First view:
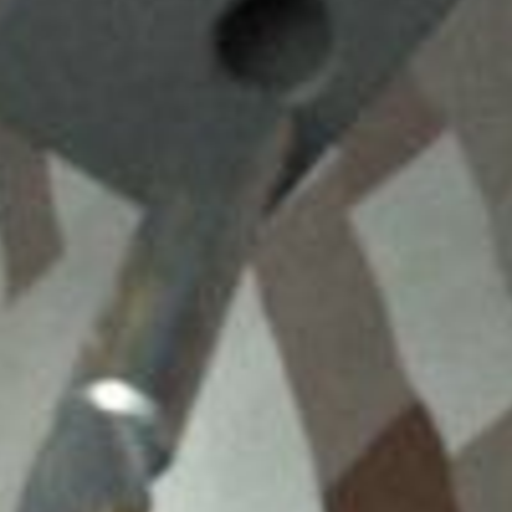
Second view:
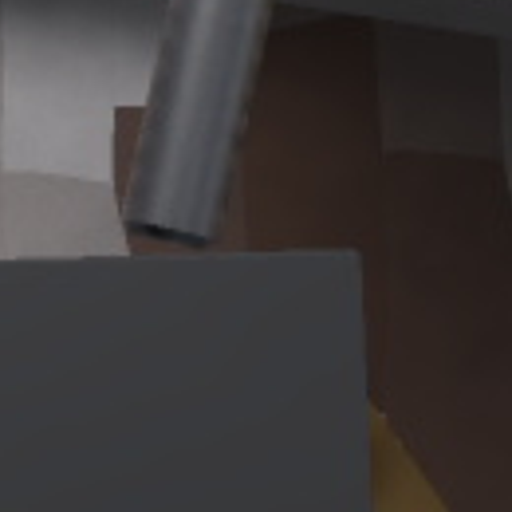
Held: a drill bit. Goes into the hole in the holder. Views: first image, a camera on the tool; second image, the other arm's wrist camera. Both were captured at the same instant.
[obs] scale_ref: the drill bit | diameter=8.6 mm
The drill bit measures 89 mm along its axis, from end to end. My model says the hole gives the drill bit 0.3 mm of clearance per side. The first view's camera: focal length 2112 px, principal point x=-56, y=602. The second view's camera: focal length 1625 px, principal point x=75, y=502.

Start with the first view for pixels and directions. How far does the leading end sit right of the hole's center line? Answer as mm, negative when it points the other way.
-4.1
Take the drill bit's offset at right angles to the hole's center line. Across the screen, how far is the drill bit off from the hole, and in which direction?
4.1 mm to the left
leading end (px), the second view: x=166, y=241
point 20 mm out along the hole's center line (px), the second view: x=102, y=82
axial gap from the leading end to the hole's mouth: 5.8 mm
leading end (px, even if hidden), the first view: x=240, y=125
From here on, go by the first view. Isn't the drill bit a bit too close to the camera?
No
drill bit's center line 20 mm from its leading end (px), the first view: x=181, y=270
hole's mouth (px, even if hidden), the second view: x=109, y=311
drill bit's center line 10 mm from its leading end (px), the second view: x=193, y=124
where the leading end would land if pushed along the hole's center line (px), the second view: x=168, y=308
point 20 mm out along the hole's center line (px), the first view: x=306, y=164
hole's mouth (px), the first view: x=276, y=46
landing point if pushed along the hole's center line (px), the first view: x=234, y=92
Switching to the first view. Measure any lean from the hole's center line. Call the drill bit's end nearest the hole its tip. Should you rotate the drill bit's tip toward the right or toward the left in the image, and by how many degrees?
Toward the left, 18°
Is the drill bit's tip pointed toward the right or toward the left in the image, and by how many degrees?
Toward the right, 18°
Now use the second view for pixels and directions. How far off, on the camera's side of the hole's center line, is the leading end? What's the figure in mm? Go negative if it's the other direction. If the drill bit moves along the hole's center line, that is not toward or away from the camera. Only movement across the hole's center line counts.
0.2
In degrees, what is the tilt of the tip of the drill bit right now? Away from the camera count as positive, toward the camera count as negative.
+11°
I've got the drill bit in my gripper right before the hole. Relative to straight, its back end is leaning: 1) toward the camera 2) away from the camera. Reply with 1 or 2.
1
